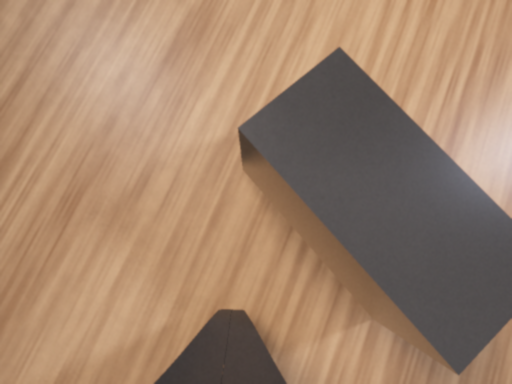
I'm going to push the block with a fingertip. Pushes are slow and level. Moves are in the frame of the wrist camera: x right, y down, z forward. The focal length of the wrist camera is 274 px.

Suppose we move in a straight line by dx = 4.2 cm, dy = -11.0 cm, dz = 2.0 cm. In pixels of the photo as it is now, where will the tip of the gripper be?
[300, 123]

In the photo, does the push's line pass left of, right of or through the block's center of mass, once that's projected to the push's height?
Left of it

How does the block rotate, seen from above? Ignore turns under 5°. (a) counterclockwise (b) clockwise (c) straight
b
